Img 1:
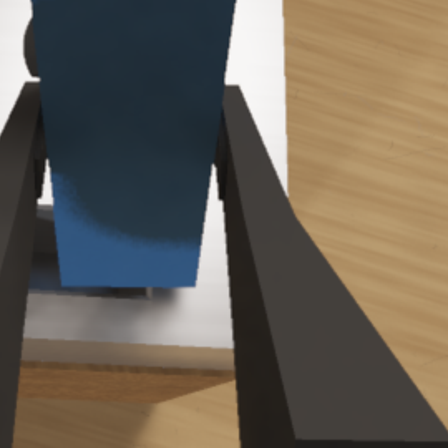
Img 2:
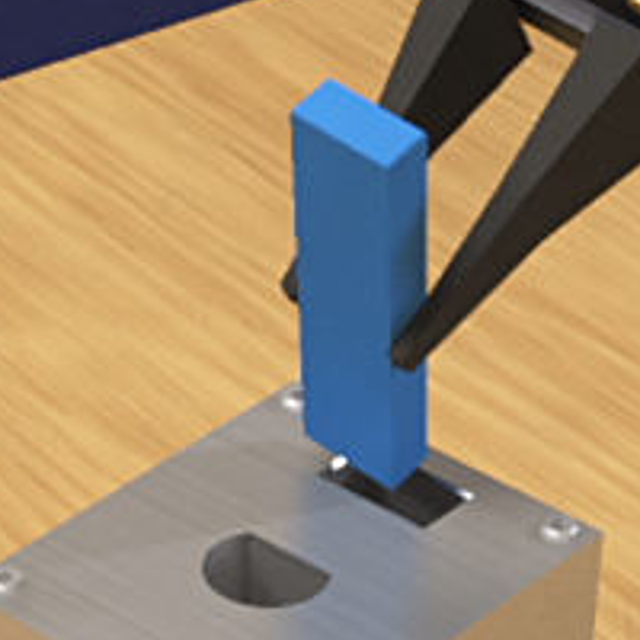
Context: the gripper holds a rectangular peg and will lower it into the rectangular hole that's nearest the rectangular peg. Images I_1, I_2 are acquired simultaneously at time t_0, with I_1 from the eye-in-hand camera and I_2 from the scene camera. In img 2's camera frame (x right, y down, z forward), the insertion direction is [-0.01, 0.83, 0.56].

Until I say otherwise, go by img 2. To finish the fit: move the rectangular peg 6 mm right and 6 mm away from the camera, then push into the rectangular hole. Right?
No. That move goes the wrong way. Tilt the rectangular peg's upper end 3° right and 17° away from the camera, pivoting on its tip. Move the rectangular peg 6 mm right and 6 mm towards the camera. Then push it straight in.
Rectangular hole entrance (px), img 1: (75, 250)
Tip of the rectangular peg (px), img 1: (129, 258)
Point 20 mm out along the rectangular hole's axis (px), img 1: (89, 222)
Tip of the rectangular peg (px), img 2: (365, 447)
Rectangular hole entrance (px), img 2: (394, 484)
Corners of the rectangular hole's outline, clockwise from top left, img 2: (321, 474), (366, 444), (468, 495), (423, 526)
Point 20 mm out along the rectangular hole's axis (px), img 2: (400, 389)
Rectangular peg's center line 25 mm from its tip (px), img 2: (363, 355)
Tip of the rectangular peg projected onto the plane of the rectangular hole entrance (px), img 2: (364, 463)
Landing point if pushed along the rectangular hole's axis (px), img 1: (126, 262)

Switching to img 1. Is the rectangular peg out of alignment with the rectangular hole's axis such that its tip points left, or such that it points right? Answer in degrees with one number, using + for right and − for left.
7

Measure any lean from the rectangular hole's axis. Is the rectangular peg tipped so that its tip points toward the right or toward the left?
Its tip points toward the right.

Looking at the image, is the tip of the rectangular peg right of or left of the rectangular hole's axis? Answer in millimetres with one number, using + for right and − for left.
8

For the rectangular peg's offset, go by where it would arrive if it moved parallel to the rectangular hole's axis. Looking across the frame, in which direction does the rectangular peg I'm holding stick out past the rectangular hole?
To the right.

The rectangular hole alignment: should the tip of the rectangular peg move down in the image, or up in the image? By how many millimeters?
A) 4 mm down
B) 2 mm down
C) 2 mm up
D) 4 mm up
C
